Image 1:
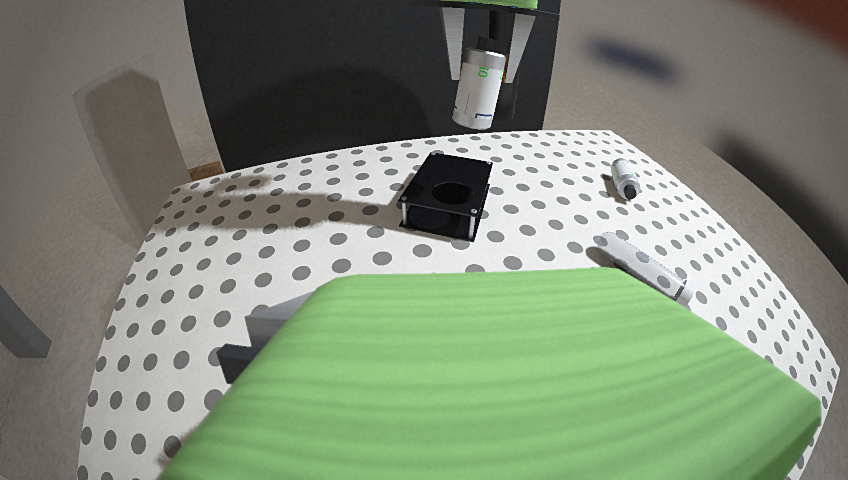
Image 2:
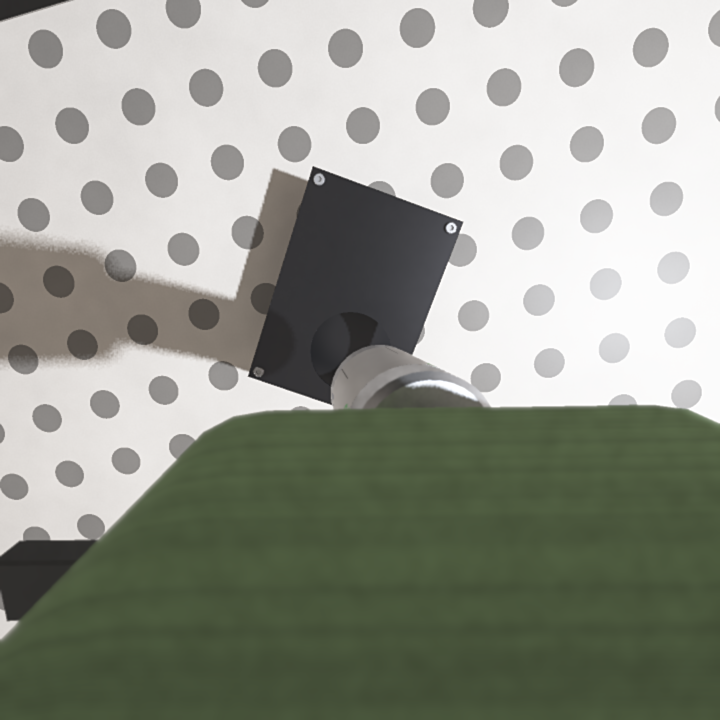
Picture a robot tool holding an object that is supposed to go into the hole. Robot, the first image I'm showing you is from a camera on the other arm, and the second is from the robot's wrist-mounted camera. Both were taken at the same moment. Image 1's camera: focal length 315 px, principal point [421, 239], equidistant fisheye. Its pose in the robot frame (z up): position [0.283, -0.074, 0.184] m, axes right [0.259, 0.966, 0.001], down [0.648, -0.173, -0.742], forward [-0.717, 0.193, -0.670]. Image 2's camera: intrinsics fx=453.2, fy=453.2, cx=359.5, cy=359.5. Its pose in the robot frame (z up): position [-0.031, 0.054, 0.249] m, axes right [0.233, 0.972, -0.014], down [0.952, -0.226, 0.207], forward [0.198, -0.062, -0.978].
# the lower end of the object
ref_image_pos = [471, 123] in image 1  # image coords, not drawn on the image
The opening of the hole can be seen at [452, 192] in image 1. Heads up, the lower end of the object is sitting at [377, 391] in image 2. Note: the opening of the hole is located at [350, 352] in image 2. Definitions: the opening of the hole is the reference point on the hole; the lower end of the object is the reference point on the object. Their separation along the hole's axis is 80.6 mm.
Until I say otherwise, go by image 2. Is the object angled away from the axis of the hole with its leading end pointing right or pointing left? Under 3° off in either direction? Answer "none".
Left

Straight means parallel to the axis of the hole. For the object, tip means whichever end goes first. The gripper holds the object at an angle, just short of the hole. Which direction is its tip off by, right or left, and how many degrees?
Left, 8 degrees

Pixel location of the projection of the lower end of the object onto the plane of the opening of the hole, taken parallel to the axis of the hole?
[374, 352]

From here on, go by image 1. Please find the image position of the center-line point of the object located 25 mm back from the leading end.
[476, 99]

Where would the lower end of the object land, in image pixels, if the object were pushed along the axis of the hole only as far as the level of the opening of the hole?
[465, 192]

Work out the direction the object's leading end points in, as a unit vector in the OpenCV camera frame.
[-0.14, 0.79, 0.60]

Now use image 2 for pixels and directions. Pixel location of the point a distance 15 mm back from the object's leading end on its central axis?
[384, 399]

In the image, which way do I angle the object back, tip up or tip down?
Tip up

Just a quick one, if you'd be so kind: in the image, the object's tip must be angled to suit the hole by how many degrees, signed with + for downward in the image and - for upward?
-5°

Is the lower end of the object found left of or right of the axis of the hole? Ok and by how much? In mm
14 mm right

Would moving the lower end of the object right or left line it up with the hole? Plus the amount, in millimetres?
14 mm left

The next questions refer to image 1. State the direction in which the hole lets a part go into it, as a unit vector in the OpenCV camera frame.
[0.00, 0.74, 0.67]

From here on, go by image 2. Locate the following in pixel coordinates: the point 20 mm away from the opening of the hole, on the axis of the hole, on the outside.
[349, 359]
